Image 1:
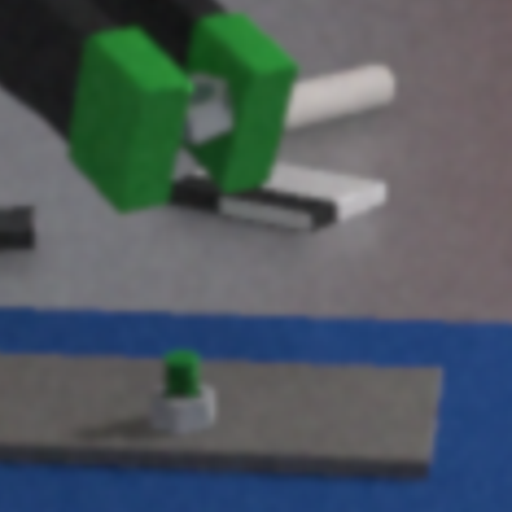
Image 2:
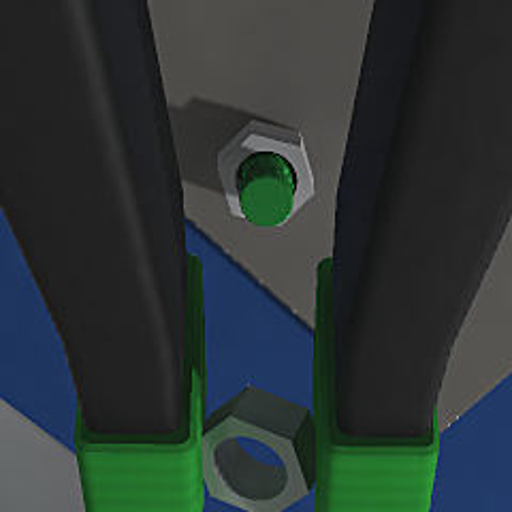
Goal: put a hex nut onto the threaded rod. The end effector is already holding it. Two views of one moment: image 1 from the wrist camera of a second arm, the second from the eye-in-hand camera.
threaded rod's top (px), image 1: (181, 356)
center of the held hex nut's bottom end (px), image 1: (200, 123)
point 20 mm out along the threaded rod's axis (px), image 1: (177, 236)
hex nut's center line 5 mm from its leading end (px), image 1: (192, 95)
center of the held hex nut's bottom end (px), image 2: (269, 435)
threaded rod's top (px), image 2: (266, 202)
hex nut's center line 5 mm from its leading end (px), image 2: (250, 468)
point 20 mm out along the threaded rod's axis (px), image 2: (266, 278)
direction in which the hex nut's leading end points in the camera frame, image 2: [0.25, -0.64, 0.73]
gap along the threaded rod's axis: 39 mm
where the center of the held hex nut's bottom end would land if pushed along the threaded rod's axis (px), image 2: (268, 258)
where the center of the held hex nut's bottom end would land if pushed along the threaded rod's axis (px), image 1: (205, 367)
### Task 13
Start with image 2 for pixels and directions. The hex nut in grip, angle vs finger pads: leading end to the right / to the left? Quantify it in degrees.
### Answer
right, 20°
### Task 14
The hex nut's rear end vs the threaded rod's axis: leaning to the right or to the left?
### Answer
left
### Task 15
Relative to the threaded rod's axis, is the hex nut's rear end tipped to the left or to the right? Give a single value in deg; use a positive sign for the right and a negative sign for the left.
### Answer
-20
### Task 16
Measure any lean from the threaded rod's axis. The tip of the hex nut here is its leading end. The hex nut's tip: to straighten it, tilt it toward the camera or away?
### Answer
Away, by 8°.
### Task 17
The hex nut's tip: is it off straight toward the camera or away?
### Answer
Toward, by 8°.
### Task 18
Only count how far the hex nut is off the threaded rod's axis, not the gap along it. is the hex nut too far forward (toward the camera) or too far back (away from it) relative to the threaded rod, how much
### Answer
too far back, 7 mm
